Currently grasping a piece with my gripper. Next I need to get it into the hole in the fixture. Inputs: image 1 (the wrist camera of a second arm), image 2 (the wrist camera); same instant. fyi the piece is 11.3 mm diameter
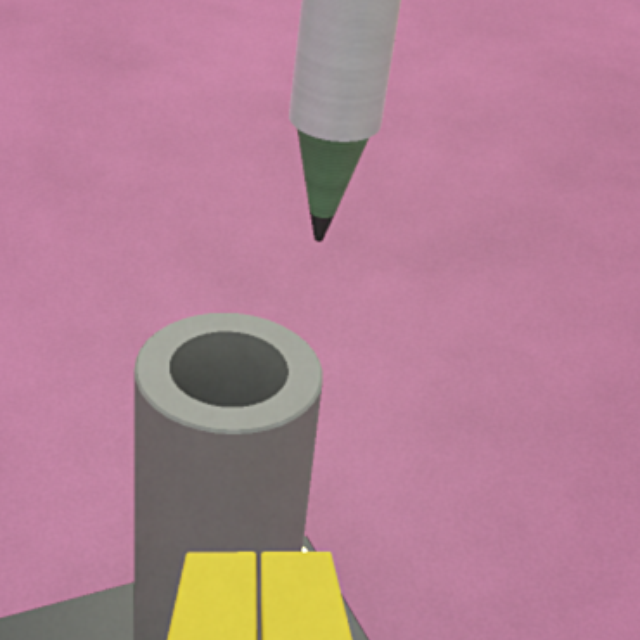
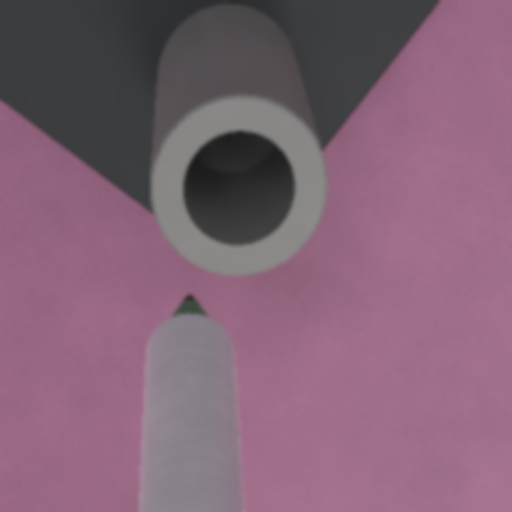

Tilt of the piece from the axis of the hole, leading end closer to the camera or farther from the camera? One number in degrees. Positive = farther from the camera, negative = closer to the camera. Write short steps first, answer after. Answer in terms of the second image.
Leading end at (189, 298)
30 mm back along its center line: (190, 406)
If it were straight, that would be at (190, 392)
The difference has a component of 13.8 px farther from the camera
At about 7.8 px/mm, that's 13.8 / 7.8 = 1.8 mm
Its tail end leans asin(1.8 / 30) = 3° that way, so its leading end points closer to the camera
So: -3

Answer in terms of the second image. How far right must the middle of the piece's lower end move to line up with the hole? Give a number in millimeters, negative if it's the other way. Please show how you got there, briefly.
Leading end at (189, 298), hole at (239, 189)
Gap along the axis ≈ 18.8 mm
Pushed straight in, it lands at (189, 250)
Its miss has a component of 53.0 px left
Scale that way ≈ 6.87 px/mm
Offset = 53.0 / 6.87 = 7.7 mm
So: 7.7

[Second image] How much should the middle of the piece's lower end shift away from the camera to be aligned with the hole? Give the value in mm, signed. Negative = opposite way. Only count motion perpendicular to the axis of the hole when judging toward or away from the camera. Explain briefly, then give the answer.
The second image: leading end at (189, 298), hole at (239, 189)
The first image: leading end at (318, 239), hole at (228, 368)
Let g be the gap along the axis, d the offset away from the second image's camera, and s the offset to the right in the second image
s ≈ -7.7 mm
In the second image it looks 13.0 mm out along the axis: 0.29 g + 0.95 d + 0.06 s = 13.0
In the first image it looks 17.2 mm out along the axis: 0.77 g + 0.58 d + 0.27 s = 17.2
Solving: g = 18.7 mm, d = 8.5 mm
So: -8.5
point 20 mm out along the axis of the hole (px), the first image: (236, 245)
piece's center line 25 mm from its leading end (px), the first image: (343, 57)
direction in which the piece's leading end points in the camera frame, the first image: [-0.08, 0.79, 0.61]
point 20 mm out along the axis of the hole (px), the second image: (243, 236)
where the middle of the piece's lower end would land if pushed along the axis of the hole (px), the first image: (306, 352)

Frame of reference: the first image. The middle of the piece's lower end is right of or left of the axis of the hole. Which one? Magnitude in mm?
right, 10.3 mm

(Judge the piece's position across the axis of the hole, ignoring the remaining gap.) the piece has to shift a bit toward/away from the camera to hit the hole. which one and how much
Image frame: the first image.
toward, 4.7 mm

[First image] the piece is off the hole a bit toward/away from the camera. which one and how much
away, 4.7 mm
